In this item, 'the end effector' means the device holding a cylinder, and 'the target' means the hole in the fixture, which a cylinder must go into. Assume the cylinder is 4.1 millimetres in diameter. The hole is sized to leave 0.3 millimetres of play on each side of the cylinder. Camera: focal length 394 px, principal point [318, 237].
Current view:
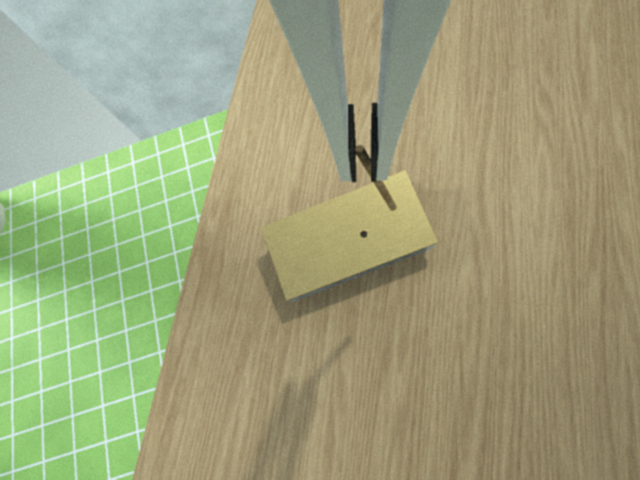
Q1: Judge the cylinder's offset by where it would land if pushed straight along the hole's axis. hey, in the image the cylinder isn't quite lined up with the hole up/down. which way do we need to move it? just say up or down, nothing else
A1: down
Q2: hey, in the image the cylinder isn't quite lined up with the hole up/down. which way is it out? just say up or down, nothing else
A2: up
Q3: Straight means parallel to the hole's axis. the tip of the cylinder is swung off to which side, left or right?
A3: right
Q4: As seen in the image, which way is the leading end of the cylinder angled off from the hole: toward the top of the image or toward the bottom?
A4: bottom
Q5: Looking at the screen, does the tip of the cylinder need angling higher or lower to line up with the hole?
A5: Higher
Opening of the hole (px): [363, 234]
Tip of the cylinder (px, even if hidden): [393, 207]
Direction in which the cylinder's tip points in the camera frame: [0.39, 0.33, 0.86]
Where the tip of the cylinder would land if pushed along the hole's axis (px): [386, 231]
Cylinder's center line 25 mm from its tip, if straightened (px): [397, 193]
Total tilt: 19 degrees
